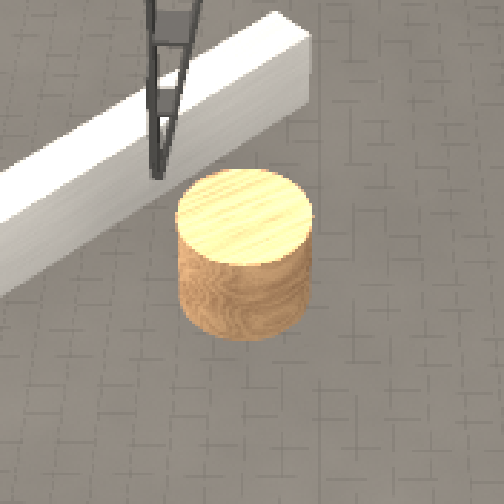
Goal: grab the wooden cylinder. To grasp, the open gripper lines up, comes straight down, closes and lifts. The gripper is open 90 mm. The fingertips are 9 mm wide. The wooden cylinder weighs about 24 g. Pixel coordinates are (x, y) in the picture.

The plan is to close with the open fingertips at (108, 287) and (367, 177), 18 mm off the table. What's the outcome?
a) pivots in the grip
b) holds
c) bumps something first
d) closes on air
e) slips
b
